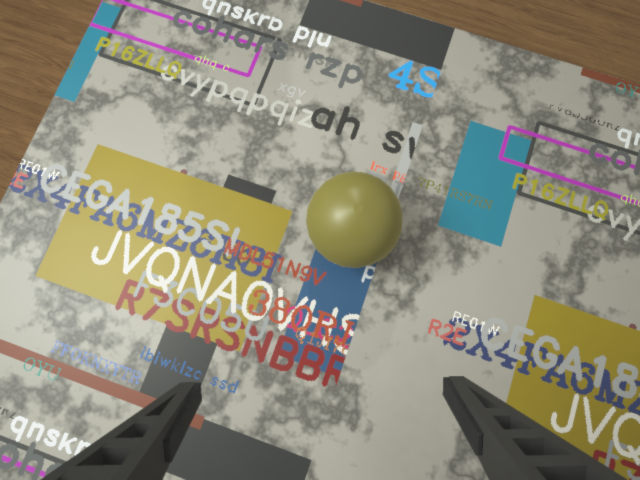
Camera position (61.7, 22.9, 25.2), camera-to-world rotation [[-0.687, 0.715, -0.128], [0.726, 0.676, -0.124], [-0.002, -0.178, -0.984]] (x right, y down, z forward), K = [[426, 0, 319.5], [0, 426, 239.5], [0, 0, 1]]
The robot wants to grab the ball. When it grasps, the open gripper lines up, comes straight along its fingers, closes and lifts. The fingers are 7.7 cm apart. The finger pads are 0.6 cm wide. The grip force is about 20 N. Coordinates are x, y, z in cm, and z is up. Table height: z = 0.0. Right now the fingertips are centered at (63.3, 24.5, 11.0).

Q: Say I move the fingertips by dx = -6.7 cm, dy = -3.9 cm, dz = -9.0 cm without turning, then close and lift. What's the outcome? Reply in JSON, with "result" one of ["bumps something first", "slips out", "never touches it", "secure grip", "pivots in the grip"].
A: {"result": "secure grip"}

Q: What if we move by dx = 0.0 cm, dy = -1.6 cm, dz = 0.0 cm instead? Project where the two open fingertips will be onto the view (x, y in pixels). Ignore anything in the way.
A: (168, 356) and (405, 351)

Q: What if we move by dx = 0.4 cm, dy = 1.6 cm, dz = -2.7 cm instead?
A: (243, 418) and (448, 413)
